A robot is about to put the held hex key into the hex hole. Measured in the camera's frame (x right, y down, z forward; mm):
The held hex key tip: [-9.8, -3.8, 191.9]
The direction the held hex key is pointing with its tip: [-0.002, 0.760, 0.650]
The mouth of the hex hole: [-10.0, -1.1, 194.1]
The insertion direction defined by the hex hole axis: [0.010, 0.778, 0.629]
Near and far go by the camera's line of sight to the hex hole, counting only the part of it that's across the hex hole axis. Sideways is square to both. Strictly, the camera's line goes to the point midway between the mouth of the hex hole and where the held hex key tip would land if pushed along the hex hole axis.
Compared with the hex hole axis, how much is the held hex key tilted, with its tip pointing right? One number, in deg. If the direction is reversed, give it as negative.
-1
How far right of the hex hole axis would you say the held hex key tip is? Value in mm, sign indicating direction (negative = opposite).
0
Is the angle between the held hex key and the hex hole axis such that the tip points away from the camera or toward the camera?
away
